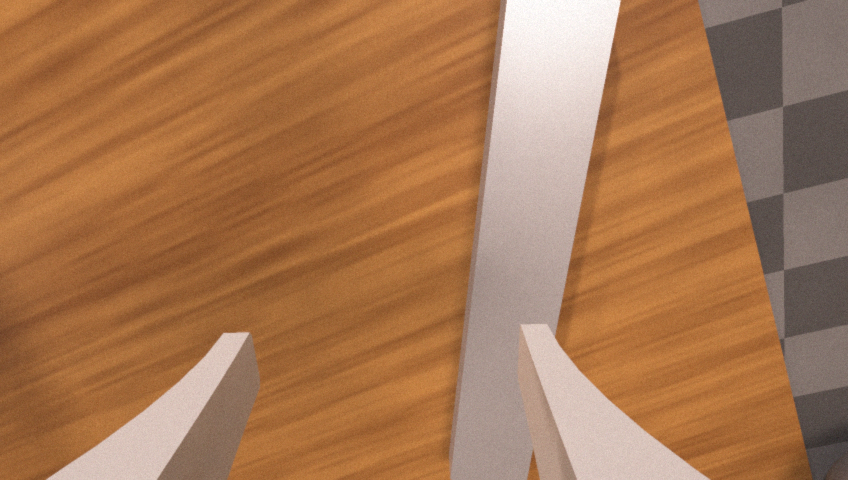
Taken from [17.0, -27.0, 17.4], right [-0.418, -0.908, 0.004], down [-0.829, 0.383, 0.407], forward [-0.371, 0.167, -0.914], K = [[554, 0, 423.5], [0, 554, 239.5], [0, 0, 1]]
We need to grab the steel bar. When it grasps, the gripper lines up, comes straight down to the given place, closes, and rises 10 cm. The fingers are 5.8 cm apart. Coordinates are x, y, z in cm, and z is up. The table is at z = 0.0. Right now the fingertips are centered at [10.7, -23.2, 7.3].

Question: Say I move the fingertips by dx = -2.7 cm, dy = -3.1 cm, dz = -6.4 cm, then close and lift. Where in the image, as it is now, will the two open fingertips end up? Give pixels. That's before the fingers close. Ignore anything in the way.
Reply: [431, 270] and [604, 265]

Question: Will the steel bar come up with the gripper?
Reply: Yes.

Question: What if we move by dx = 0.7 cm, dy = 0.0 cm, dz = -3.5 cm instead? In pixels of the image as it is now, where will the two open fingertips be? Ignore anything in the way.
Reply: [276, 262] and [489, 255]

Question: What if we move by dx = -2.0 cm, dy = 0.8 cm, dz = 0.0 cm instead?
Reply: [273, 433] and [518, 426]

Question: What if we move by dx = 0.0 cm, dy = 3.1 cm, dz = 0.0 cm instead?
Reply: [139, 405] and [391, 398]

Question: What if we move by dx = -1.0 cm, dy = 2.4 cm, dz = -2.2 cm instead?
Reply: [220, 367] and [435, 361]

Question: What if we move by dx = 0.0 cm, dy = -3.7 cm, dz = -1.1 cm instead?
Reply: [407, 272] and [661, 264]

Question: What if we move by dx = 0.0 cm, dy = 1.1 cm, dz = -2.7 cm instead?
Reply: [248, 312] and [464, 306]
